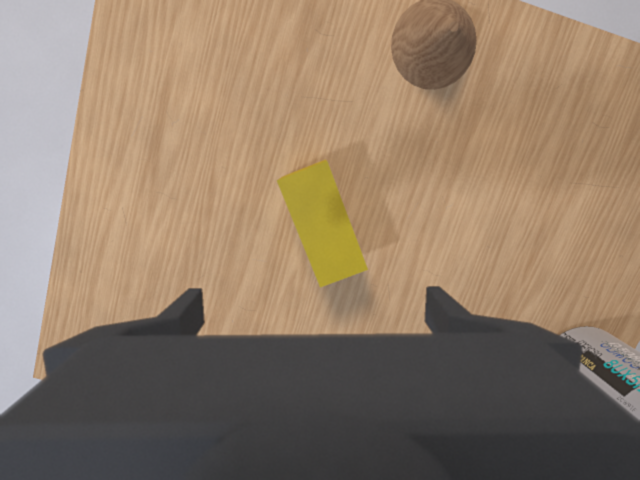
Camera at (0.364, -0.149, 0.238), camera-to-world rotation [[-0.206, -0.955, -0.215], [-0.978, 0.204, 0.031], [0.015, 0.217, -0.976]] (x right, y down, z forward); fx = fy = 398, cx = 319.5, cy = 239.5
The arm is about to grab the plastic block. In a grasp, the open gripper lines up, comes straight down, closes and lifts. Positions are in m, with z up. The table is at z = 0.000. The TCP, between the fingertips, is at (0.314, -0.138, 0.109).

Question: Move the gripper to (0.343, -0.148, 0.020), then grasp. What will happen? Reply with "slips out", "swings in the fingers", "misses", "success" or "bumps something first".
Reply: success

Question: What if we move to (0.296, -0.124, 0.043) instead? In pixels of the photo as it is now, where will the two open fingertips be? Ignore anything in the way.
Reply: (220, 295) and (367, 294)

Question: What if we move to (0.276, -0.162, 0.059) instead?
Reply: (299, 330) and (456, 329)

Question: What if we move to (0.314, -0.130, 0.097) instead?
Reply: (191, 298) and (395, 297)
